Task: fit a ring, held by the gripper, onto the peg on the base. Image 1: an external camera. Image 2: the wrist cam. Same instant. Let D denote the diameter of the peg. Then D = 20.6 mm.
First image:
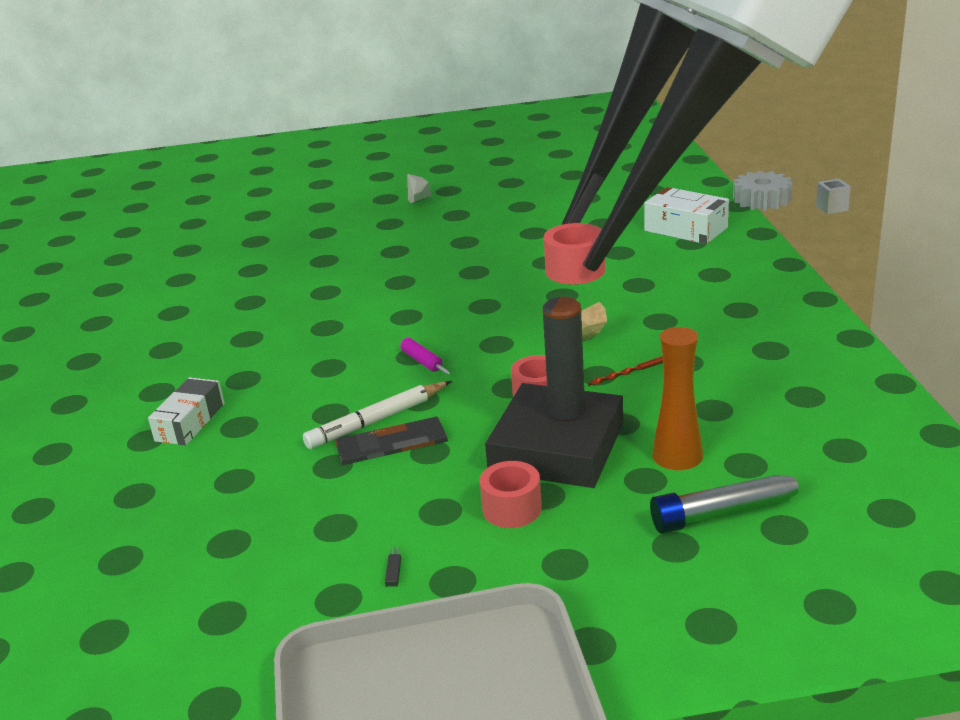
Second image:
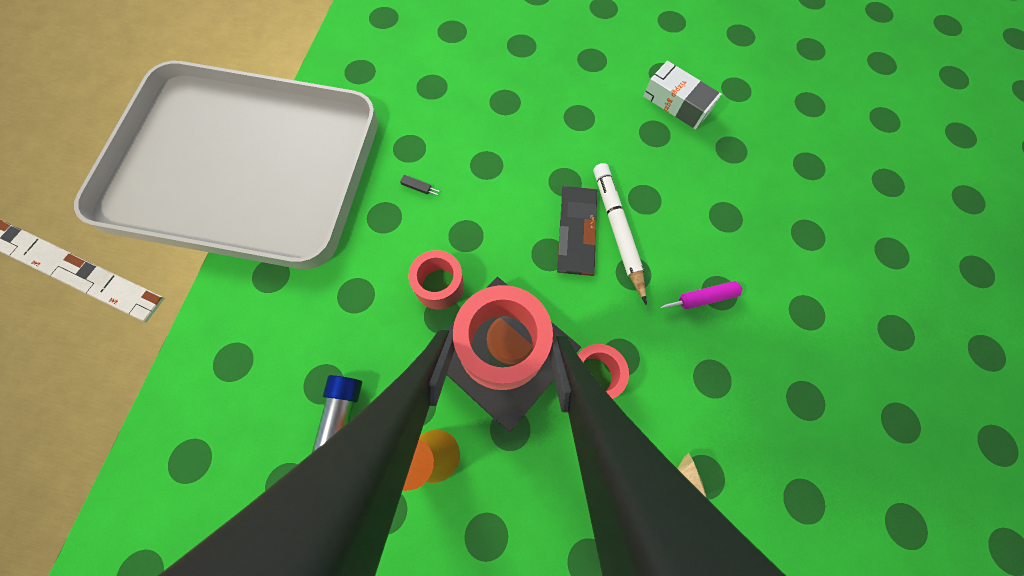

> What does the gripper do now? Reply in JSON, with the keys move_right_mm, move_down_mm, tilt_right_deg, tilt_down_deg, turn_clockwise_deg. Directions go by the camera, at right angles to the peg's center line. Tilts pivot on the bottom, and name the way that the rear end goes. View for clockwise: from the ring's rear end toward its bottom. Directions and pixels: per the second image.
{"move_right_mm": 4.1, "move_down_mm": -7.0, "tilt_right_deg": 0, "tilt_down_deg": 0, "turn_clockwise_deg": 0}
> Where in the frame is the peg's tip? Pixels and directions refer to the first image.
(561, 304)
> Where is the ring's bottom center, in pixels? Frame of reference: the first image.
(575, 271)
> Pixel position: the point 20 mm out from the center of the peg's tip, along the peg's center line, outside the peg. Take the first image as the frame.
(560, 270)
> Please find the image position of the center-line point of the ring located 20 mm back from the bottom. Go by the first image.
(574, 236)
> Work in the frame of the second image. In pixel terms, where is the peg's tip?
(512, 338)
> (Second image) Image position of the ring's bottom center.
(502, 345)
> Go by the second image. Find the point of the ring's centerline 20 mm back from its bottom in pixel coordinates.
(503, 332)
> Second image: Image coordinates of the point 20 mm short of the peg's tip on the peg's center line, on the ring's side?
(513, 326)
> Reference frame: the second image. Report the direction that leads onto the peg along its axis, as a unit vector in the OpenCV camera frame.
[-0.03, 0.32, 0.95]
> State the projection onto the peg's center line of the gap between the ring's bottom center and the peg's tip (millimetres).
20 mm
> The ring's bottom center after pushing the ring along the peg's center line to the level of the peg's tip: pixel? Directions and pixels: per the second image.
(501, 355)
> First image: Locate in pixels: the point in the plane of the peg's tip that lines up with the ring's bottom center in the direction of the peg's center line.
(576, 304)
